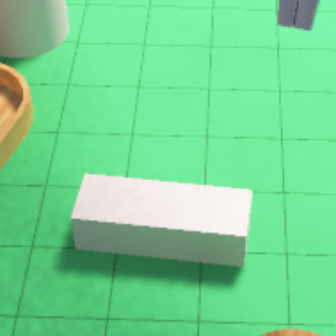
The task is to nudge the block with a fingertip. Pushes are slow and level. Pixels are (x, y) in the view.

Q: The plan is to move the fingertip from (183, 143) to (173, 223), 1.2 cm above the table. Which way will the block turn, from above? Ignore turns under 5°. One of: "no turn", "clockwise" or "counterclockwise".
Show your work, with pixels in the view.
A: In the view, it goes mostly down.
The center of mass is at (163, 219).
The push's line passes right of the center of mass.
Pushing down, right of the center of mass, turns it clockwise.
Answer: clockwise
